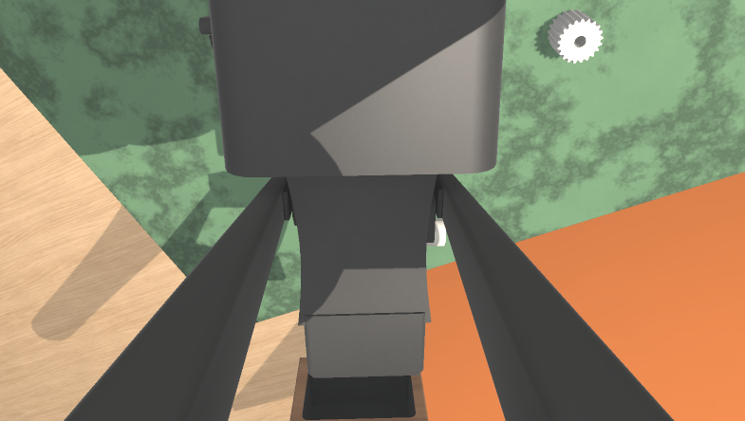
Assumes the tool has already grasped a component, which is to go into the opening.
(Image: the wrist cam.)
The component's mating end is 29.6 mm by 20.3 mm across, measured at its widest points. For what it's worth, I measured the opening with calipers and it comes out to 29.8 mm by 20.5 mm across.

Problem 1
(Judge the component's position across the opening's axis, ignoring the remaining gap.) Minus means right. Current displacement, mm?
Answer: -2.0 mm
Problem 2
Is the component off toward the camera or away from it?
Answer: away
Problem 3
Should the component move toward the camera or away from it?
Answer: toward
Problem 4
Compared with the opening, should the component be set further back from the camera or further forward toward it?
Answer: Further forward
